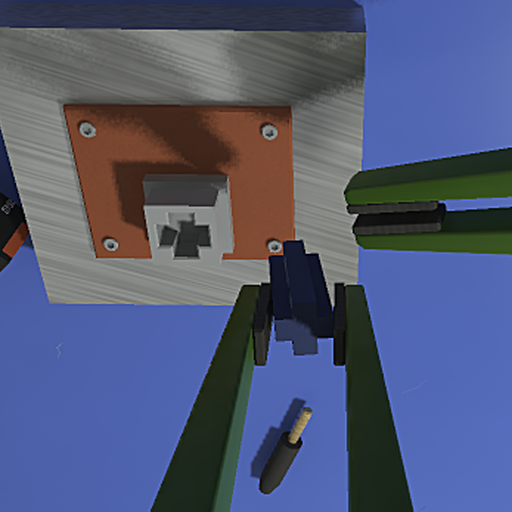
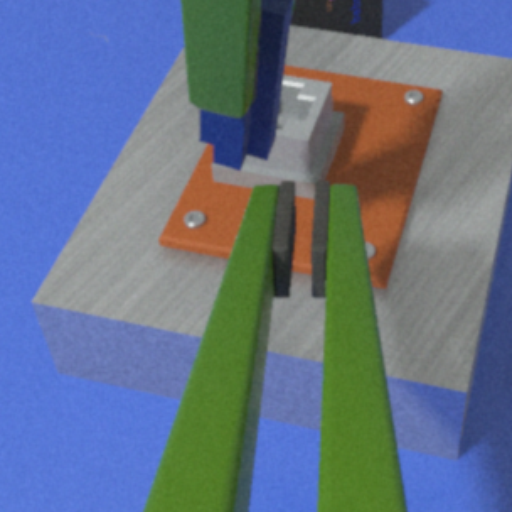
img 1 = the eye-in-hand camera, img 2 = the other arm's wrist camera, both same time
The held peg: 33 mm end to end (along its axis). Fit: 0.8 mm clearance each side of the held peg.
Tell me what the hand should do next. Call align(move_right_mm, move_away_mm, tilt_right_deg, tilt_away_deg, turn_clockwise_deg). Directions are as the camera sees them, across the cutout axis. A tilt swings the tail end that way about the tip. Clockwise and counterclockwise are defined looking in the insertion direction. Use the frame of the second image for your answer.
align(7.6, 28.4, -7, 10, 1)

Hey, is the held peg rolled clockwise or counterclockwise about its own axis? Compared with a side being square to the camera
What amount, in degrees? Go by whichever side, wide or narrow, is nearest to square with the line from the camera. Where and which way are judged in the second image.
clockwise, 14 degrees

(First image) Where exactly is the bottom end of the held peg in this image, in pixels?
(293, 263)

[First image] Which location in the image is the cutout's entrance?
(183, 236)

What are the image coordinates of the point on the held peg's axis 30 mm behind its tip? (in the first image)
(303, 322)

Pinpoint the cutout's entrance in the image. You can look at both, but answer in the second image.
(277, 103)

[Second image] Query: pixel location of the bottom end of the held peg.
(237, 140)

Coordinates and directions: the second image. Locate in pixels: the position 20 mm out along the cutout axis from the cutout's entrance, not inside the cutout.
(270, 19)

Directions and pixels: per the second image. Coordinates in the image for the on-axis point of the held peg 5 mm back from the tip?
(239, 121)

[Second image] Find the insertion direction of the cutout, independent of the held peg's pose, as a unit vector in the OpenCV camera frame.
[0.00, 0.69, 0.72]

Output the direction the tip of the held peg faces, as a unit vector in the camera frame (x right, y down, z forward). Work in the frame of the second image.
[-0.14, 0.56, 0.82]

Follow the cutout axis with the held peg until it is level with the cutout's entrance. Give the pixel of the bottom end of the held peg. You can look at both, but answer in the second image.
(245, 211)

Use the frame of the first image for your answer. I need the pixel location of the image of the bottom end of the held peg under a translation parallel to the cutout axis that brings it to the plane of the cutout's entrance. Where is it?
(297, 227)
